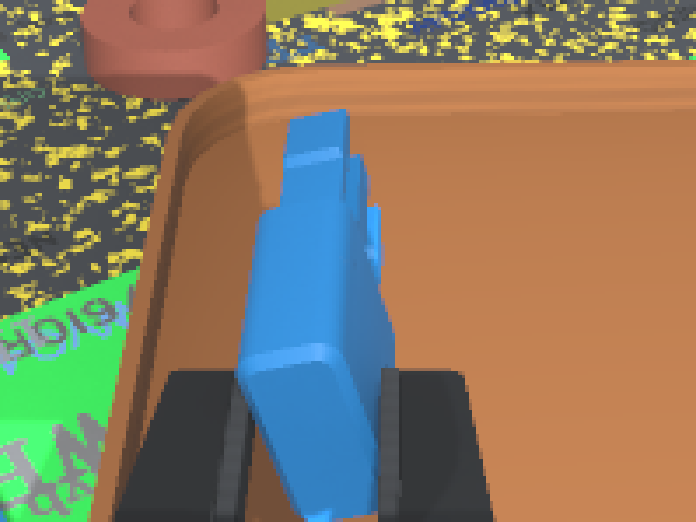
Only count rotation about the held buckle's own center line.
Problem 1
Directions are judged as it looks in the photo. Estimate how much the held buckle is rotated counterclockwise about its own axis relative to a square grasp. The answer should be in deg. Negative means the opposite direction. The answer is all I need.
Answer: 15
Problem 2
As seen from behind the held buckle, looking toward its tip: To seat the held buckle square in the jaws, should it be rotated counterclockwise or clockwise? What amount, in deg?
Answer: clockwise, 15 deg
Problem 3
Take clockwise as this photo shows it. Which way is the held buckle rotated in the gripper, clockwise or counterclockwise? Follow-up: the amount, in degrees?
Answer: counterclockwise, 15 deg
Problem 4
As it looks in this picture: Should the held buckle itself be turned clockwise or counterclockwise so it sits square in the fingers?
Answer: clockwise
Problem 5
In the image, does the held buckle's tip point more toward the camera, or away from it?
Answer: away
